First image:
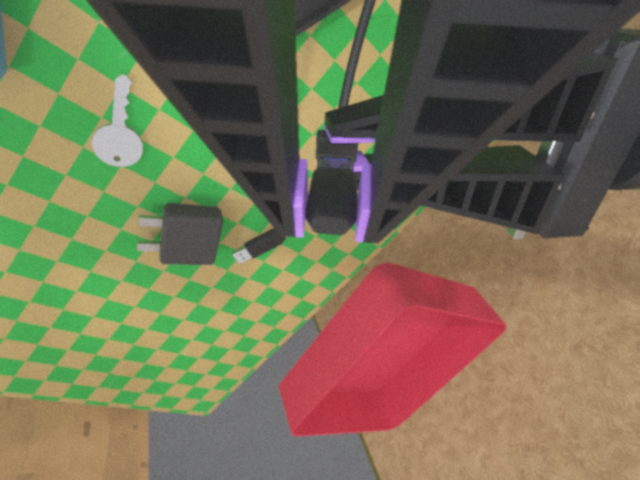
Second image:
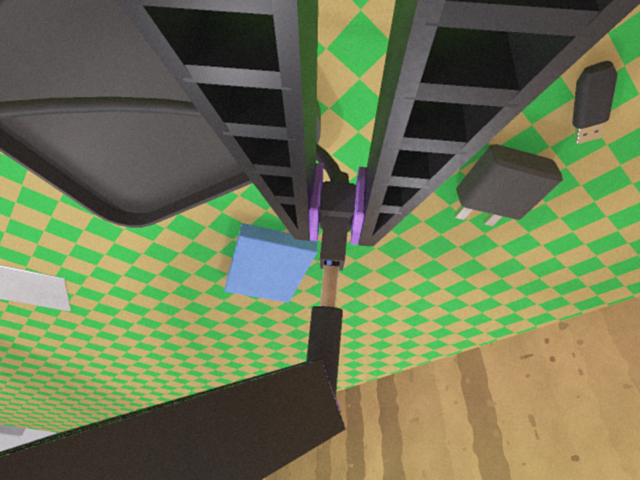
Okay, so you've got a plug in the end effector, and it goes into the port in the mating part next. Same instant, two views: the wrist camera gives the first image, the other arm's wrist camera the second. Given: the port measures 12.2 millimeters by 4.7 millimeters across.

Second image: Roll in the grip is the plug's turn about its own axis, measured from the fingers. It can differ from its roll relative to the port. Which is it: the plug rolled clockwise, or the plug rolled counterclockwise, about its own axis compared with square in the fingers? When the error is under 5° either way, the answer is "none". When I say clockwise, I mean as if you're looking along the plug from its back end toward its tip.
none
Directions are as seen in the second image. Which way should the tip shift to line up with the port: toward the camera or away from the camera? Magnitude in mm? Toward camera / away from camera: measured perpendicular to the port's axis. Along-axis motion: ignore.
0 mm
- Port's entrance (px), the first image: (335, 163)
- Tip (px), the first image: (335, 164)
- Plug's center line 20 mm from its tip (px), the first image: (333, 188)
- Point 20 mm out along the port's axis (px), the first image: (333, 187)
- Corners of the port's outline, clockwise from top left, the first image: (320, 156), (351, 159), (350, 170), (319, 168)
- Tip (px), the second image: (331, 269)
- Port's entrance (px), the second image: (331, 265)
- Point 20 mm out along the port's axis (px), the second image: (325, 332)
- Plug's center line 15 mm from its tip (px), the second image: (326, 319)
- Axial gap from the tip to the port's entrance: 1 mm
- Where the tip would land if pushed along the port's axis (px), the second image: (331, 265)
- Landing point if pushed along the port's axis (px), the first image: (335, 163)
